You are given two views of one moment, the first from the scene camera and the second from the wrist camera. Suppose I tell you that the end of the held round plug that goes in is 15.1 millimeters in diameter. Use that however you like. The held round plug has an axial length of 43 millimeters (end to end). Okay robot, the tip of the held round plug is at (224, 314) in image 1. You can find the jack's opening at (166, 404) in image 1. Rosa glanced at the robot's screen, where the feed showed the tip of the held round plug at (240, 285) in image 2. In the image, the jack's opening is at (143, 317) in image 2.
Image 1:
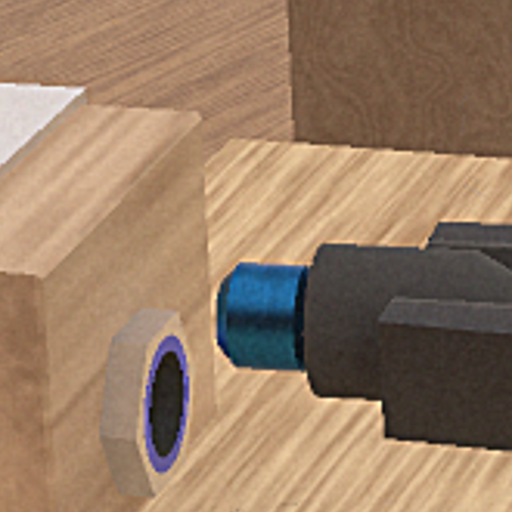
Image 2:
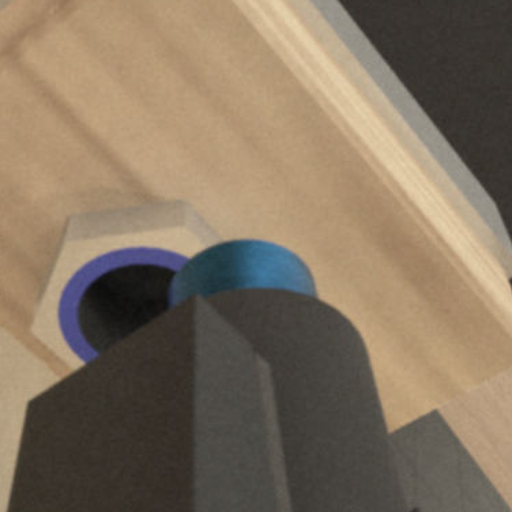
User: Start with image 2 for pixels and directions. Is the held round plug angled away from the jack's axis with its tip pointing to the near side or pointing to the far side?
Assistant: near side
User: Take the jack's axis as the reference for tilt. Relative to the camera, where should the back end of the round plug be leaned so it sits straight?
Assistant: Toward the camera
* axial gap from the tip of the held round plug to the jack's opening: 10.4 mm
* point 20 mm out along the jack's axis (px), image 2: (138, 435)
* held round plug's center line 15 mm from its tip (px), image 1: (328, 320)
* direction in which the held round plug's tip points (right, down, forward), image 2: [0.00, -0.62, 0.78]
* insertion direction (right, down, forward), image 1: [-0.90, -0.03, 0.43]
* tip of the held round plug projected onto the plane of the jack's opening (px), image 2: (236, 229)
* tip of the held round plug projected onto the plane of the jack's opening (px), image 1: (154, 308)
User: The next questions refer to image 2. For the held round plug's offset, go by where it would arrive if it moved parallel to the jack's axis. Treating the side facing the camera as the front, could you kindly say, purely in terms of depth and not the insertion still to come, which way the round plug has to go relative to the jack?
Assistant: Toward the back
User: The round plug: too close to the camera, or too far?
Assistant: Too close
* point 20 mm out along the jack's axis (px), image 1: (300, 416)
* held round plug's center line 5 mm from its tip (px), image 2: (244, 316)
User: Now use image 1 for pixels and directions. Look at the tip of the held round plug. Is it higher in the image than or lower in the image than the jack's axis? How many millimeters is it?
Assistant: 13.6 mm higher
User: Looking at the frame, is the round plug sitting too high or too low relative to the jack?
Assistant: Too high
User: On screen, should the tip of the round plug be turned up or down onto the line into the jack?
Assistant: up
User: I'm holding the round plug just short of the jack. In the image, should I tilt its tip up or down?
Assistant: Up
